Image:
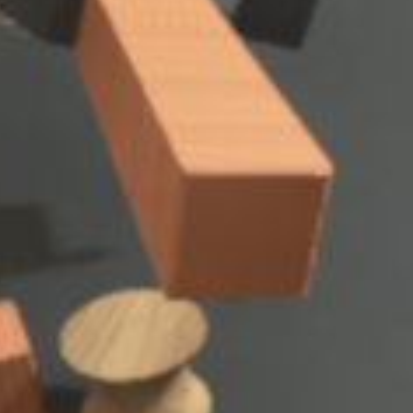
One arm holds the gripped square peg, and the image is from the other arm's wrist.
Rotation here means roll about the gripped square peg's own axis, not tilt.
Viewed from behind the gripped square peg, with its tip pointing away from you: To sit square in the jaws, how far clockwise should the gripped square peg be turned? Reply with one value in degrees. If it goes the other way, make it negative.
-9
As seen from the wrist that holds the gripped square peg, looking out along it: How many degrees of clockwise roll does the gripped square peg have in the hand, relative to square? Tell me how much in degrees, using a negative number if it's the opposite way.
+9
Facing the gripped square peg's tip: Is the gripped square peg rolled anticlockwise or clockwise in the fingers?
anticlockwise
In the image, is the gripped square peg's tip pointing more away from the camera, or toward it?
toward
